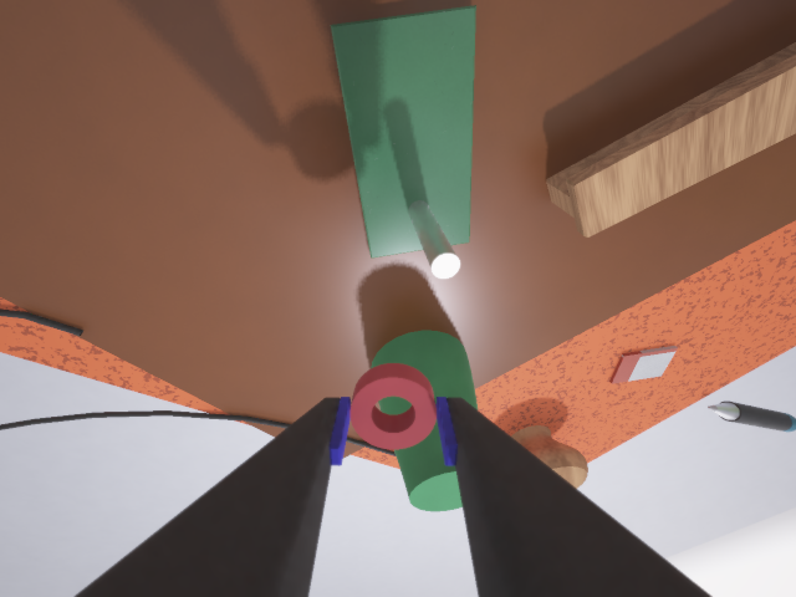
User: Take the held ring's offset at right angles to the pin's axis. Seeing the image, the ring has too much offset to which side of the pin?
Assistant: The left

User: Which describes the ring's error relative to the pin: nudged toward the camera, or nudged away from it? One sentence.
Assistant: It's nudged away from the camera.

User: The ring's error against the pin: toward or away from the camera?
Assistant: Away

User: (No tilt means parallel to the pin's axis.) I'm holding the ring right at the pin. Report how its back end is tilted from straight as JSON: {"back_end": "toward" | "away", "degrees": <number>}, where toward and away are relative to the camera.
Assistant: {"back_end": "toward", "degrees": 18}

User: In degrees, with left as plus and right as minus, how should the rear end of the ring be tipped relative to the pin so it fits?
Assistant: -2°
